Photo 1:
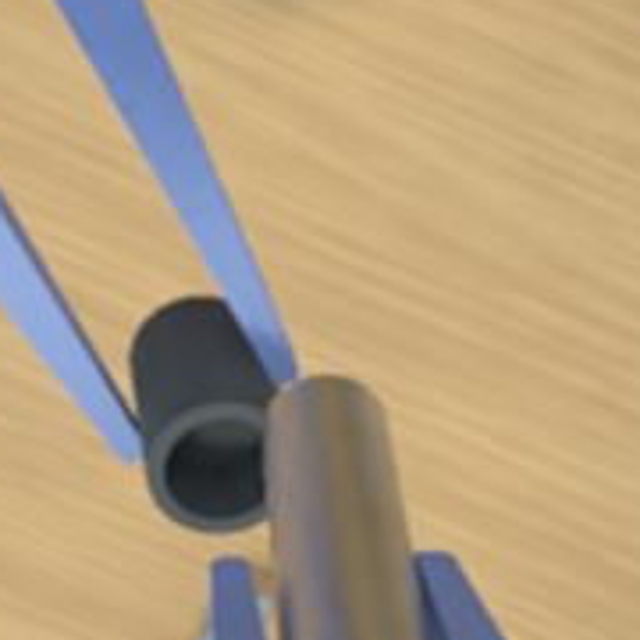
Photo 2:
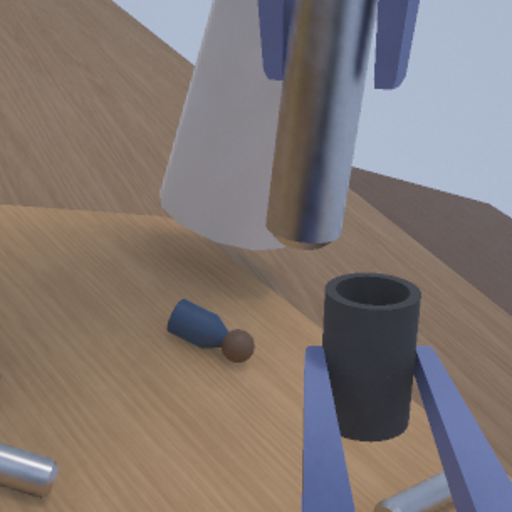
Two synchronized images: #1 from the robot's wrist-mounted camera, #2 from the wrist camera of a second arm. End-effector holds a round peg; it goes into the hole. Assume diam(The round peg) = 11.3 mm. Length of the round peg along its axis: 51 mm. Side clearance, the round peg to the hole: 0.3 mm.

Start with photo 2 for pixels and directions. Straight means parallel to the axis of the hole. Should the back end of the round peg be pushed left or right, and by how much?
Left, 5°

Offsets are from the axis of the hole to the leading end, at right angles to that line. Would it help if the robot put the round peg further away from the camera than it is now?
Yes

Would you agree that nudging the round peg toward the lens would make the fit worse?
Yes

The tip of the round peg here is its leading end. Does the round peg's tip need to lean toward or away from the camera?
It needs to lean toward the camera.

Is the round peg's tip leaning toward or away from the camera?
It's leaning away from the camera.
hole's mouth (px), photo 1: [222, 470]
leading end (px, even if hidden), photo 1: [324, 418]
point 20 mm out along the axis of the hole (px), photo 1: [248, 587]
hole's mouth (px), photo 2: [372, 290]
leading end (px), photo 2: [301, 239]
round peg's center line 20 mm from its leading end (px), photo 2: [319, 108]
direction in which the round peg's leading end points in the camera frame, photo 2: [-0.09, 0.90, 0.42]
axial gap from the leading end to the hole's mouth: 11.2 mm
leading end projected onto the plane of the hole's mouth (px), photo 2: [299, 307]
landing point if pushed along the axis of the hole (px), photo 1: [304, 360]
